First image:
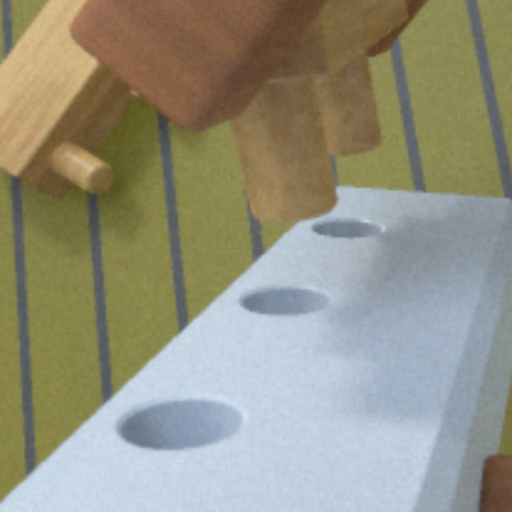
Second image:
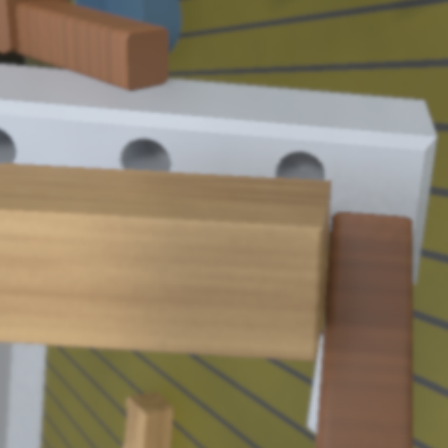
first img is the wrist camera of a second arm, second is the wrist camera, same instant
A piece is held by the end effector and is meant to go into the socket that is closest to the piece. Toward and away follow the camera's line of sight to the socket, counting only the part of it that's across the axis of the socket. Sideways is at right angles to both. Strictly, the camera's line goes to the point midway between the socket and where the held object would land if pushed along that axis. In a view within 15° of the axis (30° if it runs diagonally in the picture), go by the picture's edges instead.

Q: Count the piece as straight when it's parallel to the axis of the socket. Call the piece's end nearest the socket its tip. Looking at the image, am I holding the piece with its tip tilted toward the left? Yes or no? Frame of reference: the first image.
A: No
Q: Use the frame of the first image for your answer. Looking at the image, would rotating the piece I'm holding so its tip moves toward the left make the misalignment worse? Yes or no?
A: No
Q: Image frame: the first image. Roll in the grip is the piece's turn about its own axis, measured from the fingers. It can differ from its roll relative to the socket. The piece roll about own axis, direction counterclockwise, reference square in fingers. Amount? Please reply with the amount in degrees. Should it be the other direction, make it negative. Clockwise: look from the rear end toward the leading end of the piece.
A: 2
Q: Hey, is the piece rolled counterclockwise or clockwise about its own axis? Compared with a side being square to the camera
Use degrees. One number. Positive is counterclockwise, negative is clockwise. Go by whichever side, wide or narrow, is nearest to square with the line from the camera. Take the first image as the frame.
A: -14
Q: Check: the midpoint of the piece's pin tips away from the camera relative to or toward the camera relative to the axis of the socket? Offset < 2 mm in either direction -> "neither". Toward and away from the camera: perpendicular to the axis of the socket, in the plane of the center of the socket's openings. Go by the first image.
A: Toward
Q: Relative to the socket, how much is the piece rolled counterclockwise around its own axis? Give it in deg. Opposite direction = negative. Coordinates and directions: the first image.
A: 2
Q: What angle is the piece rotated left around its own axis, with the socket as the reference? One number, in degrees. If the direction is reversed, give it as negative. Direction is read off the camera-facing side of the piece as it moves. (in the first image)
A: -2
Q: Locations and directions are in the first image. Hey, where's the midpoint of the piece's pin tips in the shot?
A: (326, 177)
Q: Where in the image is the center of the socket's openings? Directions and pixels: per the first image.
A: (321, 259)
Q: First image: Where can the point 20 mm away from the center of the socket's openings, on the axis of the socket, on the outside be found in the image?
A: (315, 92)
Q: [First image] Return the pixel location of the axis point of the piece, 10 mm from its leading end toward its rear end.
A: (308, 88)
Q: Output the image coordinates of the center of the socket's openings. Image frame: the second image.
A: (223, 168)
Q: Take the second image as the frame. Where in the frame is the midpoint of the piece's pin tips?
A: (189, 201)
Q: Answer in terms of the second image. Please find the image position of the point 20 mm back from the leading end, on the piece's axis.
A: (156, 236)
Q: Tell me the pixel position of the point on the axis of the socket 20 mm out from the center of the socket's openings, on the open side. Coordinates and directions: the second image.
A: (201, 214)
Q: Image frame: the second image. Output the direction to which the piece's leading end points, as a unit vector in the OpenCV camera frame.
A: [0.04, -0.19, 0.98]
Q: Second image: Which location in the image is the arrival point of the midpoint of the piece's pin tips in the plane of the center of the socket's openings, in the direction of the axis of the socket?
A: (202, 177)
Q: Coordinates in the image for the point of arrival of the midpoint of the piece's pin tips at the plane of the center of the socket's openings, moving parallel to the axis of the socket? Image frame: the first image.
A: (329, 270)
